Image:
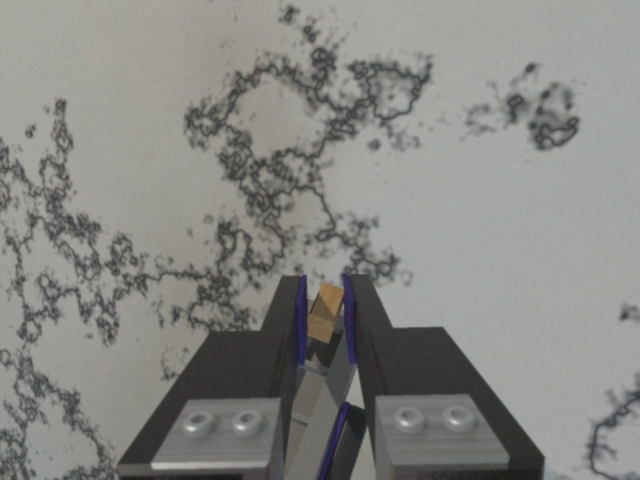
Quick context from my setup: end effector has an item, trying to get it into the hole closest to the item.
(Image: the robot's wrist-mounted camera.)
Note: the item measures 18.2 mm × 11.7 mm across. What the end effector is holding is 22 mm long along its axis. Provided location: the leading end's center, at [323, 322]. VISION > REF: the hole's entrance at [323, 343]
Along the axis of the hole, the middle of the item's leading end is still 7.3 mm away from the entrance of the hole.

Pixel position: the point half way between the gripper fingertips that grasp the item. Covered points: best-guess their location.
[325, 299]

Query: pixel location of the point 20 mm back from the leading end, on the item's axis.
[327, 303]

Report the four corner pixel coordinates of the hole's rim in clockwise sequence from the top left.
[317, 321], [344, 330], [329, 368], [301, 357]

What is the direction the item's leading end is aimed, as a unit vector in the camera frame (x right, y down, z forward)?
[-0.10, 0.59, 0.80]

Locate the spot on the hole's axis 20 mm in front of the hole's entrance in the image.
[322, 322]

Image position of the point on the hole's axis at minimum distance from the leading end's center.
[323, 336]

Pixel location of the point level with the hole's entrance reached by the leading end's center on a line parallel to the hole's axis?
[323, 330]

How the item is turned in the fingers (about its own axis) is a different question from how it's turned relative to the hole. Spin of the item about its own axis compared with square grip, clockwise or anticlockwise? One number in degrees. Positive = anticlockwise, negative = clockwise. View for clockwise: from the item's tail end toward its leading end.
-21

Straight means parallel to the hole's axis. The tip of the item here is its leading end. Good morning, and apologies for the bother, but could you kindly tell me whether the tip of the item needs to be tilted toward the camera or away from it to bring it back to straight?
Toward

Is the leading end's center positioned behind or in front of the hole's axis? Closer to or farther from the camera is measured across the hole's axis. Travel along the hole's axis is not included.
Behind

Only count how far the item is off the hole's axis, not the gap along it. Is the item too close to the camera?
No.

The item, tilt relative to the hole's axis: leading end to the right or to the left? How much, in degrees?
Left, 7°

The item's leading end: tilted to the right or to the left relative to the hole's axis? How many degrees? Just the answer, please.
Left, 7°
